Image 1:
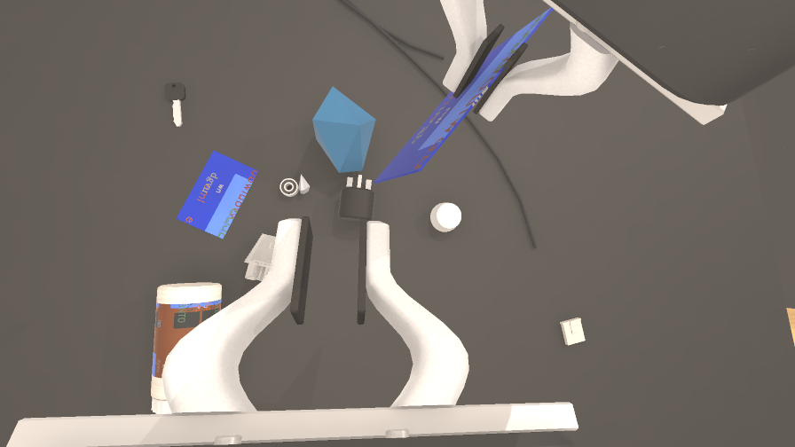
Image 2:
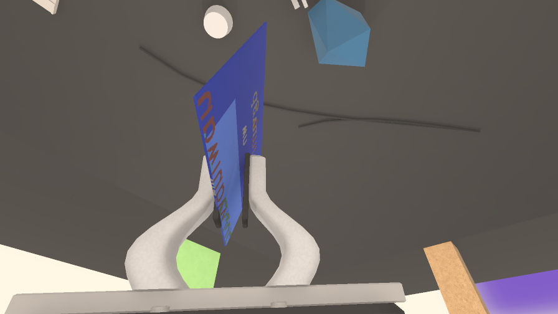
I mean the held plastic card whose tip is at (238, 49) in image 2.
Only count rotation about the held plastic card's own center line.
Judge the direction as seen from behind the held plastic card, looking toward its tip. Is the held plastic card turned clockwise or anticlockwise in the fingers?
anticlockwise
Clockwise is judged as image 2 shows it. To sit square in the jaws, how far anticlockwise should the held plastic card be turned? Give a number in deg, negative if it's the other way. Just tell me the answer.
18.6
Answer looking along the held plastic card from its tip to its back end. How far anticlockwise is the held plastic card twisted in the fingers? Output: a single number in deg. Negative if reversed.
-18.6
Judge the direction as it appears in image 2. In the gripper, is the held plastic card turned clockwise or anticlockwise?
clockwise
